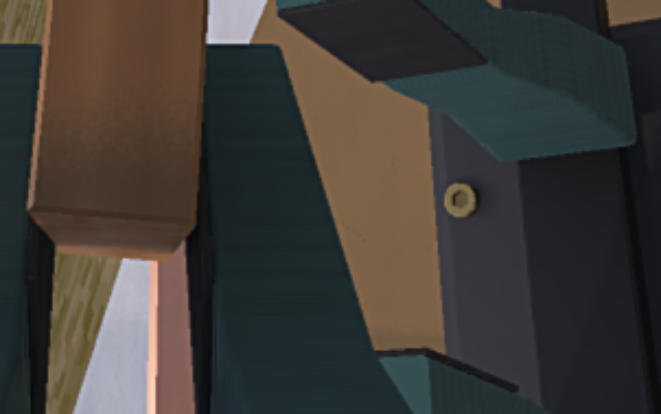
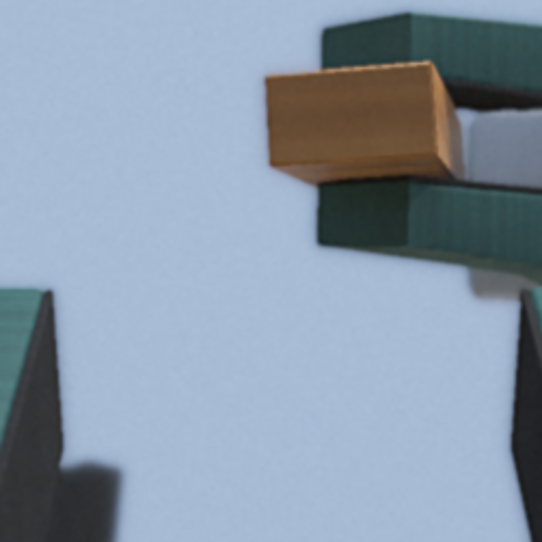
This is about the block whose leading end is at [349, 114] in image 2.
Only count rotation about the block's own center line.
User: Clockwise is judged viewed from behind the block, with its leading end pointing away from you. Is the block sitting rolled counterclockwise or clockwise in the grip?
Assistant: Clockwise
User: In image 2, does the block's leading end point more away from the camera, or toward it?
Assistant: Toward
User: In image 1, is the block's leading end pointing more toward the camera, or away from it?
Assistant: Away
